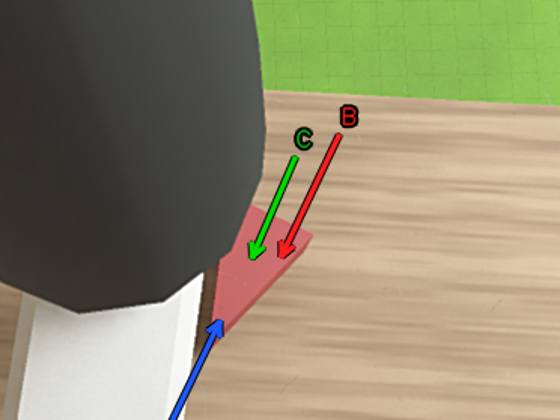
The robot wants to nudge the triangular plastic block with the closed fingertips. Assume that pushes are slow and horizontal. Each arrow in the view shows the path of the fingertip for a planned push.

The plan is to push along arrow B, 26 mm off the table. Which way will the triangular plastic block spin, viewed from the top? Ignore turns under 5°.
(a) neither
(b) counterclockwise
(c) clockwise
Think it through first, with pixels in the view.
The push goes from (338, 135) to (281, 255).
In the view, it goes mostly down.
The center of mass is at (248, 265).
The push's line passes right of the center of mass.
Pushing down, right of the center of mass, turns it clockwise.
Answer: c
